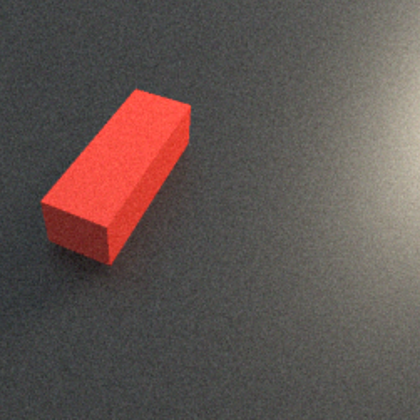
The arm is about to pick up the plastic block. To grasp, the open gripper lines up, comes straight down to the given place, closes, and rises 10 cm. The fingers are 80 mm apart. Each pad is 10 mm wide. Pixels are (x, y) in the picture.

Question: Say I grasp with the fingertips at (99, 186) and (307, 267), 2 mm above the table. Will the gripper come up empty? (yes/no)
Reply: yes
